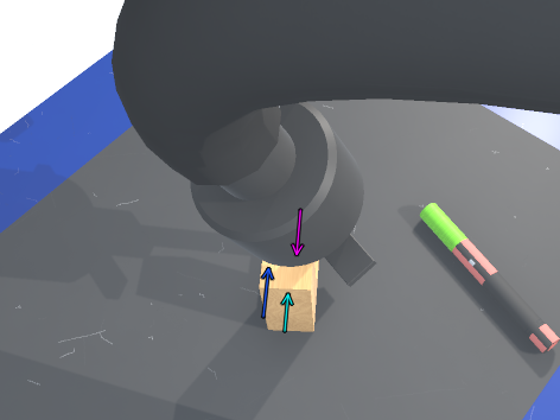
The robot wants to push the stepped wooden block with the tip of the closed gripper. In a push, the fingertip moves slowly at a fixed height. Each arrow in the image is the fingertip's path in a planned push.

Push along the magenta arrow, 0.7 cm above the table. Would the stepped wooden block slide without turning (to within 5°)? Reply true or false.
true
